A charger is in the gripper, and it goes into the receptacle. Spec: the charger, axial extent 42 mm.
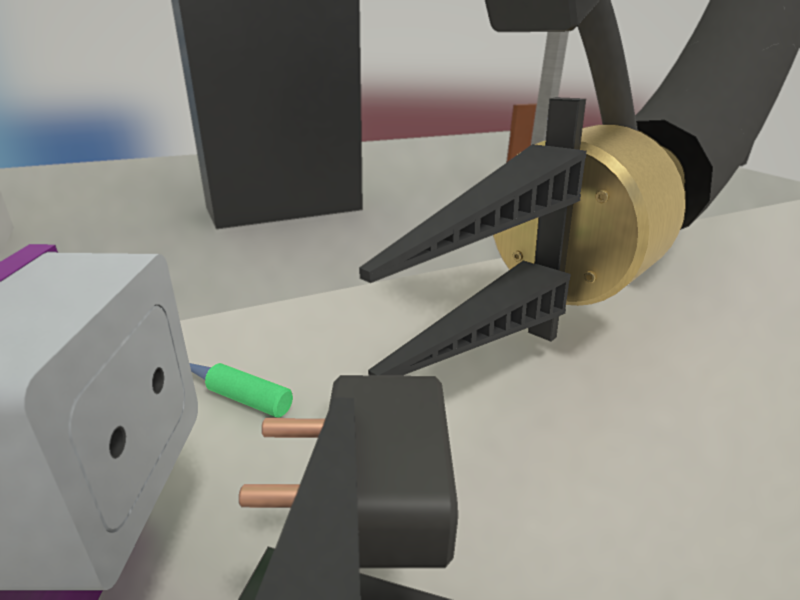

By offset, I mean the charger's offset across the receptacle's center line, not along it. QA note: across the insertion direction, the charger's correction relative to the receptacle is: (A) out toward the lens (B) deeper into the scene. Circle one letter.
A
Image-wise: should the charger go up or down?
Up
